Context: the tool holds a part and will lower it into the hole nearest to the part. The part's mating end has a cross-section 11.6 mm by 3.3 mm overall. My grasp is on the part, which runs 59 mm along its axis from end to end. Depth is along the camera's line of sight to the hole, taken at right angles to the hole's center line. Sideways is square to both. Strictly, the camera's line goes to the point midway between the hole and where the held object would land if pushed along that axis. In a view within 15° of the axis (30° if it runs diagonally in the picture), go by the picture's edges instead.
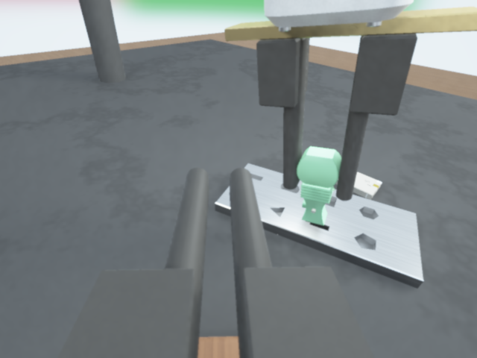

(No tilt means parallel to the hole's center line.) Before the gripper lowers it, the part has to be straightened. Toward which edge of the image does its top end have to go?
Right
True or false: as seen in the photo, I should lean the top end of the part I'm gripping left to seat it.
False
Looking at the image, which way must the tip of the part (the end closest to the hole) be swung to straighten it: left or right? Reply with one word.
left
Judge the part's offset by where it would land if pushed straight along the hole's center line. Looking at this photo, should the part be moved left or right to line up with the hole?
It should be moved right.
